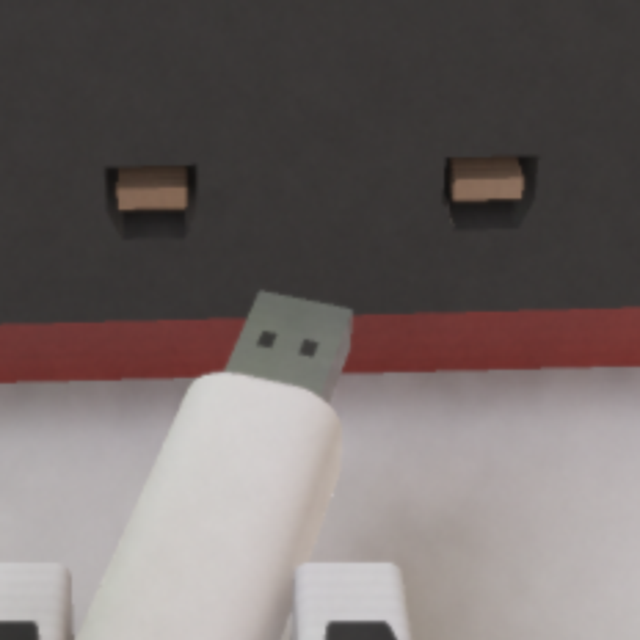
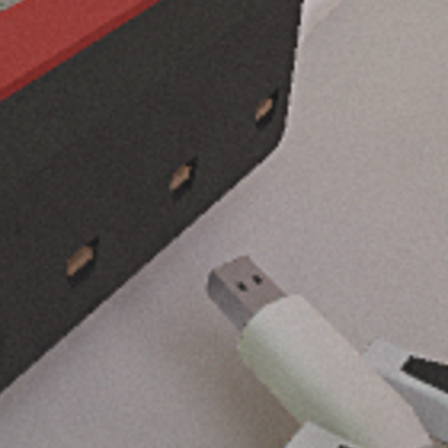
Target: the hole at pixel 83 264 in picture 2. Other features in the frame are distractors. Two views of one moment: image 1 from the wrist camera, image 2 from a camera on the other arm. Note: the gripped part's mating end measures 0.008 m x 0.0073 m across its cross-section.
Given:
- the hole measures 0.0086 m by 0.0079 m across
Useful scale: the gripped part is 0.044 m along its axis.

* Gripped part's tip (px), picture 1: (305, 329)
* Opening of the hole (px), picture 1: (151, 202)
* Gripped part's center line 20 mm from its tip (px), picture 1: (236, 501)
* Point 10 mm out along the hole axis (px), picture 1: (150, 260)
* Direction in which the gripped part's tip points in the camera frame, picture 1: [0.31, -0.68, 0.67]
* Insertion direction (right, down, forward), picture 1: [-0.01, -0.58, 0.81]
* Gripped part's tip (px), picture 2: (223, 275)
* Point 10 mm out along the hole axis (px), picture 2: (129, 288)
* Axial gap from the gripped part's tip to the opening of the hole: 20.6 mm
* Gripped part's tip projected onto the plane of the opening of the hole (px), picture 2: (127, 229)
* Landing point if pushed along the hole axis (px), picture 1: (293, 203)

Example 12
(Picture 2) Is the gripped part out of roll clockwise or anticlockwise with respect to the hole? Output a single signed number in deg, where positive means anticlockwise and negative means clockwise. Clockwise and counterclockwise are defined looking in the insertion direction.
-2

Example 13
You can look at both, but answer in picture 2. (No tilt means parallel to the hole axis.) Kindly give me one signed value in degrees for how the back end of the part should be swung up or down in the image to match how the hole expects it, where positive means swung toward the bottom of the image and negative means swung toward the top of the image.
-19°

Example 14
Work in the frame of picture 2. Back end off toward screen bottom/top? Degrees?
Toward screen bottom, 19°

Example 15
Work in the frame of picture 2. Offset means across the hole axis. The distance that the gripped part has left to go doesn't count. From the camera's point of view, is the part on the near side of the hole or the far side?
The far side.

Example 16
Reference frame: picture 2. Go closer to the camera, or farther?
Closer.

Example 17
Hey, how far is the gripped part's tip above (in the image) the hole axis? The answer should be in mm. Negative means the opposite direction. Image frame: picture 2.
+9.1

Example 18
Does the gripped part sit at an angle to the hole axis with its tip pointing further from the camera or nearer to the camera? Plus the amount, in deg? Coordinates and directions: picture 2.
Further, 7°

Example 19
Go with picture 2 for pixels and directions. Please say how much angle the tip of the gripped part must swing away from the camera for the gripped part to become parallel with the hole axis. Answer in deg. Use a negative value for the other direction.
-7

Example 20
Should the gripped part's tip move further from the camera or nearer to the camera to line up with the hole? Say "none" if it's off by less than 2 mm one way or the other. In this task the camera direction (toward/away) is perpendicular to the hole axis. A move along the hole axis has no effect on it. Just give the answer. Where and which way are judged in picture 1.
none
